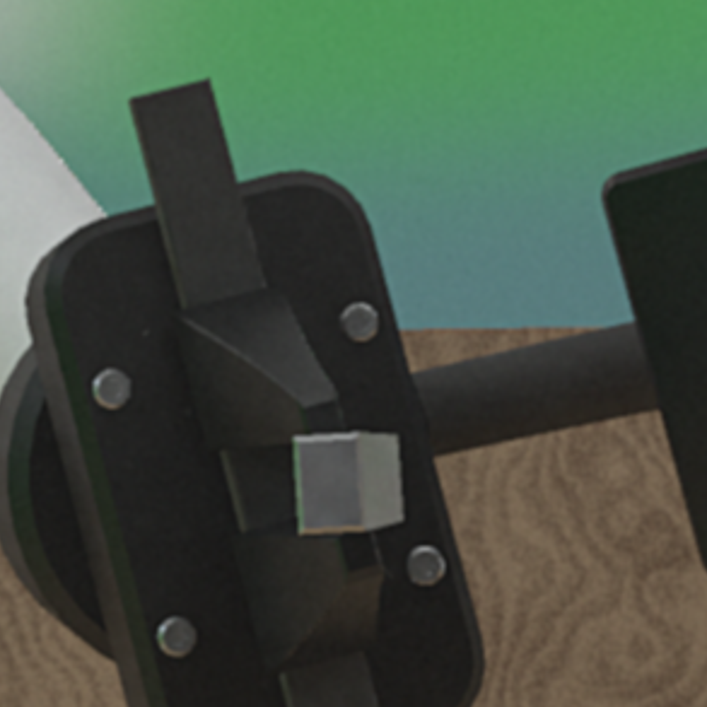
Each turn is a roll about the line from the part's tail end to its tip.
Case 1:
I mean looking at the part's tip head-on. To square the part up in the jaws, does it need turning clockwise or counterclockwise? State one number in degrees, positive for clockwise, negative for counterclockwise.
-10.8
